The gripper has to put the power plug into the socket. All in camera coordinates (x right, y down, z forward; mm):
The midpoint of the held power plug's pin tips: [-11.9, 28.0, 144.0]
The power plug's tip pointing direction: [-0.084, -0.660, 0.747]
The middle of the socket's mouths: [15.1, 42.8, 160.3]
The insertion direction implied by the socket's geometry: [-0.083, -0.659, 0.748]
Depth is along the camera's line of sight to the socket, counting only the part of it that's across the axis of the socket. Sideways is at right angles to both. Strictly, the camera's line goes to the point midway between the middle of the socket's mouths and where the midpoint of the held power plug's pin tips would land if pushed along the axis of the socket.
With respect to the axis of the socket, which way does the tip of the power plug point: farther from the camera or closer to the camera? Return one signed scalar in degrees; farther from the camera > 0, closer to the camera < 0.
0
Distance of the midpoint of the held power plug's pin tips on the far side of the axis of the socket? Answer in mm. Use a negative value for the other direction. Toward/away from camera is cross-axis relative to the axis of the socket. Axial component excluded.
-23.7
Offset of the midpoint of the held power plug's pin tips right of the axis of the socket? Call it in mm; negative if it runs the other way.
-25.5
